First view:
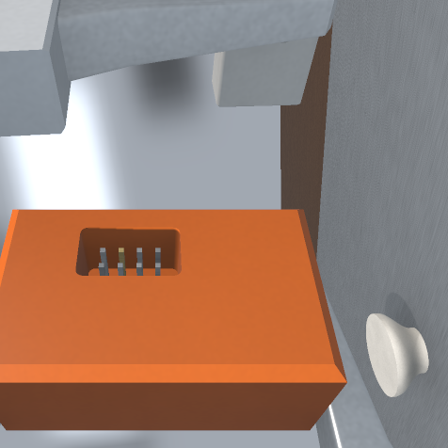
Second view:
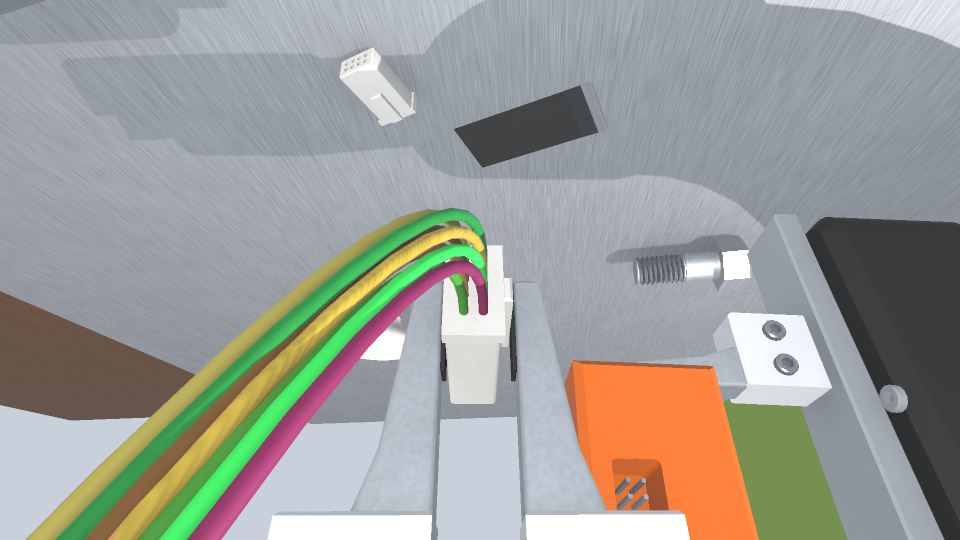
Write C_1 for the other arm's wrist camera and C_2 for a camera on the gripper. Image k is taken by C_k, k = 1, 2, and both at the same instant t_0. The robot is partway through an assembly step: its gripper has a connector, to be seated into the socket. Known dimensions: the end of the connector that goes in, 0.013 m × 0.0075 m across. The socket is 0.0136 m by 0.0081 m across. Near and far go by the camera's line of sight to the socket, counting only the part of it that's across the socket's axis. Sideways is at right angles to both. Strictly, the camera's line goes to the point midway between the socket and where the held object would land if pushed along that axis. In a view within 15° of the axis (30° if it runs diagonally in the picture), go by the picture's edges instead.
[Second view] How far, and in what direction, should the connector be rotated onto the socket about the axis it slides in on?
2.4 degrees clockwise

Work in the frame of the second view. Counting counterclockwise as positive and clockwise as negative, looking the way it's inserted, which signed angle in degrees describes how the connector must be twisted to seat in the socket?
-2.4°

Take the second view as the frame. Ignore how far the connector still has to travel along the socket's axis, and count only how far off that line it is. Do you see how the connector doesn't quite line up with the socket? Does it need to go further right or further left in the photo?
It needs to go further right.

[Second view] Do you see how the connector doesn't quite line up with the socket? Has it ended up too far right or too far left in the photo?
It's ended up too far left.

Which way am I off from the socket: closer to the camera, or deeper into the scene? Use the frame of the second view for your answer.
Deeper into the scene.

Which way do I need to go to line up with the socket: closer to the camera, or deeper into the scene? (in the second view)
Closer to the camera.

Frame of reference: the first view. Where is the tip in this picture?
[254, 92]

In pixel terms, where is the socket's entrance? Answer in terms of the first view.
[129, 250]

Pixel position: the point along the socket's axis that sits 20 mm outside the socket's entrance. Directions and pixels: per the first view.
[119, 125]

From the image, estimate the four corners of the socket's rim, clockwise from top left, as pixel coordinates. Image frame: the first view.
[80, 227], [180, 227], [181, 275], [74, 275]

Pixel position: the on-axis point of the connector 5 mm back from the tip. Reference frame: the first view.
[260, 63]

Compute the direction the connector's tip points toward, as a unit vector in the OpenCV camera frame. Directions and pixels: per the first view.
[0.00, 0.61, 0.79]

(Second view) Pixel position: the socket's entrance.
[642, 502]

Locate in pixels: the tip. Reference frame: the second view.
[473, 368]

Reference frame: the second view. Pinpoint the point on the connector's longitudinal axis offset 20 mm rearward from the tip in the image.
[473, 303]

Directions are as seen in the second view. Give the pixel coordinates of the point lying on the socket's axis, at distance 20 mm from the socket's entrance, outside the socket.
[684, 464]

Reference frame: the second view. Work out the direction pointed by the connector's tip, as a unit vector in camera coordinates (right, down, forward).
[-0.01, 0.60, 0.80]

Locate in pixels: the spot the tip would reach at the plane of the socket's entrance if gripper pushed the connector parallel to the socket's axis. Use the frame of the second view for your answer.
[473, 381]

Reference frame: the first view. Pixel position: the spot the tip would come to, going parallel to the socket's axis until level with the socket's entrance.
[249, 121]

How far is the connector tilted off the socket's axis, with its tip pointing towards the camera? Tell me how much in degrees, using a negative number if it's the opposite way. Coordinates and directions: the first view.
0.0

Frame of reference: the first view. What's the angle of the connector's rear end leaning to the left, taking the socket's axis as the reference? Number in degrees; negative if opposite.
0.0
